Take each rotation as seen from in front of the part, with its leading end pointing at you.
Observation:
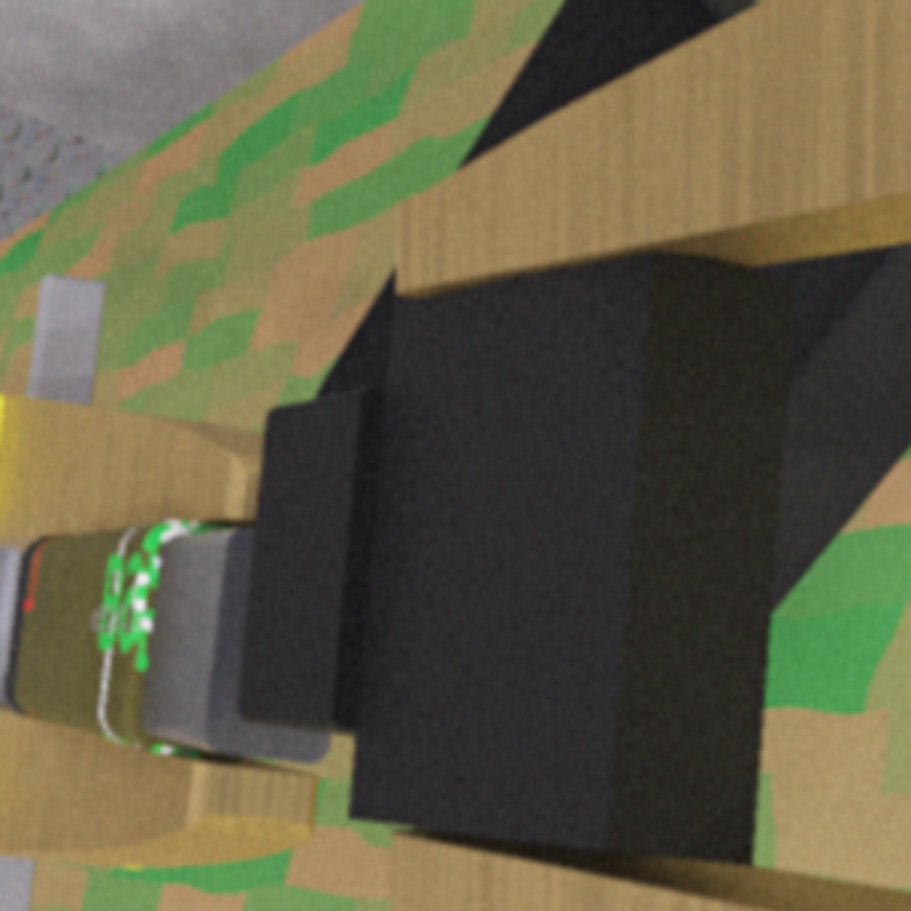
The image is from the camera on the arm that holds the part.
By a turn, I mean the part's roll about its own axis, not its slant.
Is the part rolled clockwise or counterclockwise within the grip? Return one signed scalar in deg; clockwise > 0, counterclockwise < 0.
-8
